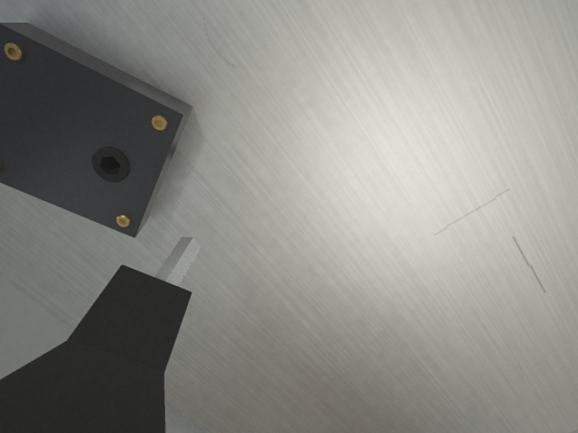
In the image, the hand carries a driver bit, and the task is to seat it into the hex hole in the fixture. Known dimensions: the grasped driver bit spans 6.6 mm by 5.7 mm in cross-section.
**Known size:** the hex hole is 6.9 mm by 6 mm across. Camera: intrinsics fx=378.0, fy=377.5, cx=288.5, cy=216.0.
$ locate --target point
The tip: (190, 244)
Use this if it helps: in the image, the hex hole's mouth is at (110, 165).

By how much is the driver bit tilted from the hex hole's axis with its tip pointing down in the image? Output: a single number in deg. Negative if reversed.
-6

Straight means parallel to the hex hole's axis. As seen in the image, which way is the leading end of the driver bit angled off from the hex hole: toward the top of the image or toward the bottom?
top

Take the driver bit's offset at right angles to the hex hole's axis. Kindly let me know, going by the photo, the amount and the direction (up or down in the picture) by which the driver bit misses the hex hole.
Down, 13.3 mm

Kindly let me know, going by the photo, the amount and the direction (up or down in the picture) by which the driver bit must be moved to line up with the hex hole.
Up, 13.3 mm

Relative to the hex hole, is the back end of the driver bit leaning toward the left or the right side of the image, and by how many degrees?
Toward the left side, 10 degrees

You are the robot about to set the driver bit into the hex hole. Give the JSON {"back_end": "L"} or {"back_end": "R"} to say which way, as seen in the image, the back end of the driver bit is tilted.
{"back_end": "L"}

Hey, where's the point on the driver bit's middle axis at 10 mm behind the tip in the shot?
(174, 268)

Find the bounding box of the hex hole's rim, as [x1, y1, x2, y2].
[99, 156, 120, 174]

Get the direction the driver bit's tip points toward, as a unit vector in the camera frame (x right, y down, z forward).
[0.17, -0.55, 0.82]

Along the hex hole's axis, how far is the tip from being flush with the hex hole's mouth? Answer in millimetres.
26.8 mm

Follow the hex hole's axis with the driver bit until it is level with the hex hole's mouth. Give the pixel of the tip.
(208, 203)
